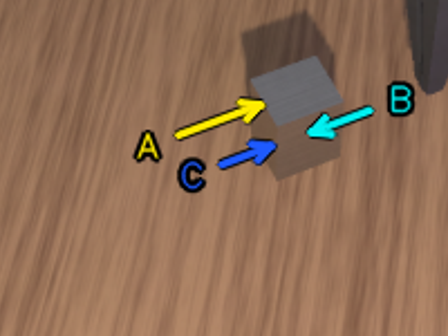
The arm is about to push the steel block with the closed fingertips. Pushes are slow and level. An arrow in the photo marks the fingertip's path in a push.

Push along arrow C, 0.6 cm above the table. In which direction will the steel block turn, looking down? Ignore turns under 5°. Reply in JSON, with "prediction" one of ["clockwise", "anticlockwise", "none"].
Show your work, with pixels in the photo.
The push goes from (221, 164) to (271, 146).
In the photo, it goes mostly right.
The center of mass is at (296, 119). Projected to the push's height, it's at (295, 136).
The push's line passes through the center of mass.
Pushing right, through the center of mass, slides it with almost no turn.
Answer: {"prediction": "none"}
